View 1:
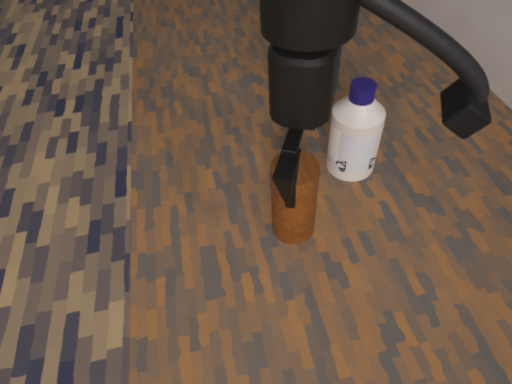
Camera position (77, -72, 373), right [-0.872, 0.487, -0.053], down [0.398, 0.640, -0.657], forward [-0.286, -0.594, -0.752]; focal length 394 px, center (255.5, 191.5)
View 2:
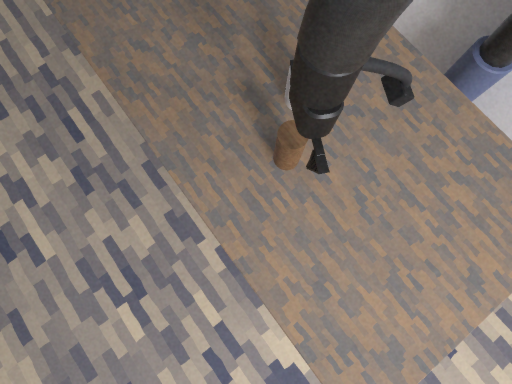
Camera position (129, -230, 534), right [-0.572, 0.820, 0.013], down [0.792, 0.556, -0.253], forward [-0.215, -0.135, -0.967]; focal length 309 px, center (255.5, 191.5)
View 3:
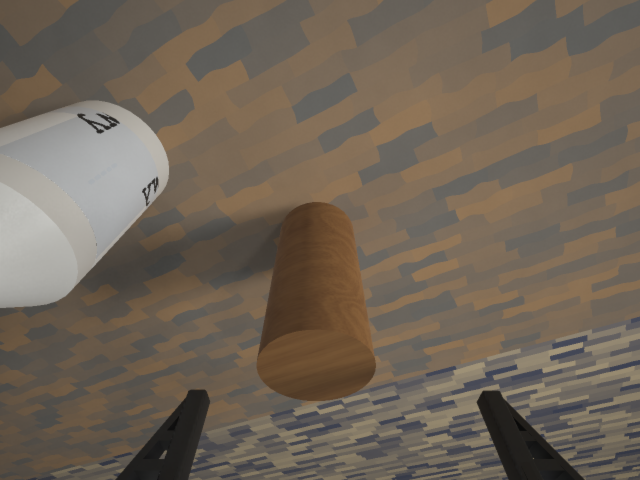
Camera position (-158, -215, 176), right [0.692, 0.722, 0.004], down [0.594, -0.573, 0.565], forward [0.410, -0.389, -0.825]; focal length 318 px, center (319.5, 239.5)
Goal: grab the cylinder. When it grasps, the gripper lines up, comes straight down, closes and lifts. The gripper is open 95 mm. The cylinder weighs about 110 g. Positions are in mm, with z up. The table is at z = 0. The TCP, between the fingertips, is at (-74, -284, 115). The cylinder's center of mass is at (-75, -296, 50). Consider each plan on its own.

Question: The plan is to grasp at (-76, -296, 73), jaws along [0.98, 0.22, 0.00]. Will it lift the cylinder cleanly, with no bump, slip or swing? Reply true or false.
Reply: true

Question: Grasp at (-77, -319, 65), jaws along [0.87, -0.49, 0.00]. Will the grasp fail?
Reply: Yes.

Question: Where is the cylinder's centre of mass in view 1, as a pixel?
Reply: (293, 199)

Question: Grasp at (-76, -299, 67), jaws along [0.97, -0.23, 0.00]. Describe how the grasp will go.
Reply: It's held firmly, and lifts cleanly.

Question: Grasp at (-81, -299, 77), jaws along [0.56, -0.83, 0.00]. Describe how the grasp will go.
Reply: It's held firmly, and lifts cleanly.

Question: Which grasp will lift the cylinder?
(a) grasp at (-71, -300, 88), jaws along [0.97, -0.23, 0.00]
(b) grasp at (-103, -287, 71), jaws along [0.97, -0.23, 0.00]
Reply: (a)
